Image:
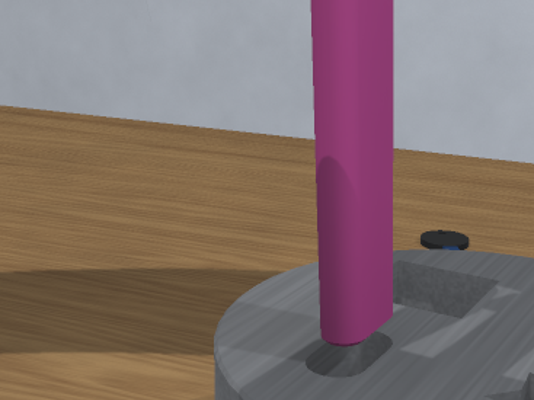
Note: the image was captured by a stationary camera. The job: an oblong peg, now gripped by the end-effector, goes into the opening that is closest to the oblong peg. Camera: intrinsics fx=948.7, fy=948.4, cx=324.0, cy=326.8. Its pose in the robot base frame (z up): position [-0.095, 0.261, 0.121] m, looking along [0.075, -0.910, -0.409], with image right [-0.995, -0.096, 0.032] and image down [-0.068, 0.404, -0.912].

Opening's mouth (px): (349, 352)
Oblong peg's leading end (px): (357, 328)
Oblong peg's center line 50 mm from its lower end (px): (354, 99)
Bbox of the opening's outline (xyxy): [305, 329, 392, 377]
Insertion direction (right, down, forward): [-0.03, 0.91, 0.41]
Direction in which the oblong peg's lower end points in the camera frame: [0.03, 0.93, 0.38]
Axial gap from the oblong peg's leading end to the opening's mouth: 4.6 mm
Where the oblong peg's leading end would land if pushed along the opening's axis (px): (356, 347)

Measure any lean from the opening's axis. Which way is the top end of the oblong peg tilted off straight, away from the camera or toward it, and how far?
Away from the camera, 2 degrees

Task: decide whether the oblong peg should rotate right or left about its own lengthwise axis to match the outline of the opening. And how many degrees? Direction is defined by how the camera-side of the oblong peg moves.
0 deg

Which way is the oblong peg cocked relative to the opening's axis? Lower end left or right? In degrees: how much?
Right, 3 deg

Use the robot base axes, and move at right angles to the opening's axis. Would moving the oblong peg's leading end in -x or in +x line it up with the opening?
+x

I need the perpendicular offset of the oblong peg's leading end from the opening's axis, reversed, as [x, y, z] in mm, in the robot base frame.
[1.3, 2.6, 0.0]

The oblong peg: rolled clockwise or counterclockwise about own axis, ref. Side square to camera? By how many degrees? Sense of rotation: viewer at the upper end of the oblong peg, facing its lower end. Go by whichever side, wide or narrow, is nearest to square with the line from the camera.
Clockwise, 26 deg

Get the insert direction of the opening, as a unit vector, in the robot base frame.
[0.00, 0.00, -1.00]

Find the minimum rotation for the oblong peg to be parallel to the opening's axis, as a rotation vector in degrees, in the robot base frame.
[-2, -3, 0]

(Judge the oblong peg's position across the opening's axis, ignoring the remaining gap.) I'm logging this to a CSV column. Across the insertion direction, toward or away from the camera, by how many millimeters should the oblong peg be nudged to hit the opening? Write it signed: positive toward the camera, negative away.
2.5

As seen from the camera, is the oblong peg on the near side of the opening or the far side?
far
